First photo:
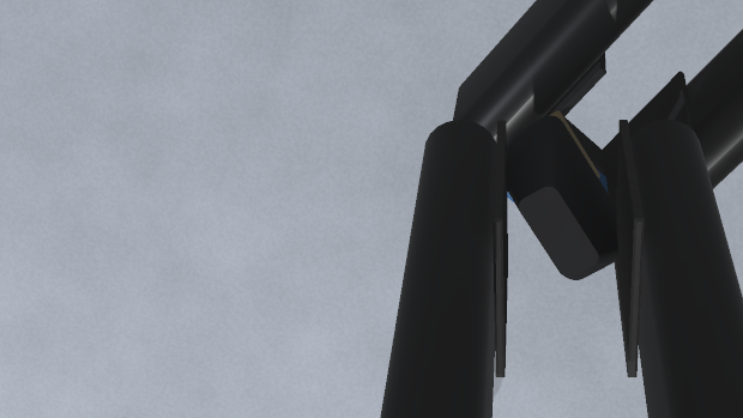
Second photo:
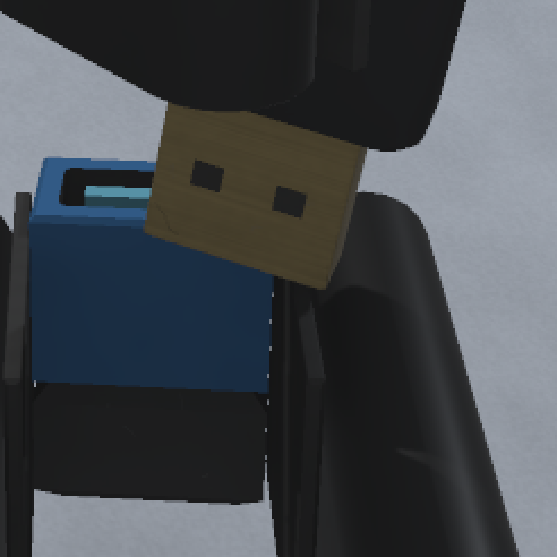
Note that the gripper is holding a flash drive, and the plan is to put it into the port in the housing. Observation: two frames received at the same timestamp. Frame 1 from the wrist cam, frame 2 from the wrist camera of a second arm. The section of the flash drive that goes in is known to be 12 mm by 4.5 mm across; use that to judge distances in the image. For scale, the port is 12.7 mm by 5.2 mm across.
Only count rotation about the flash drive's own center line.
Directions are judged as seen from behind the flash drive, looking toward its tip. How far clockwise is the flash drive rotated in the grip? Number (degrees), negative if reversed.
-31

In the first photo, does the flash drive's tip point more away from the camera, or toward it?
Away
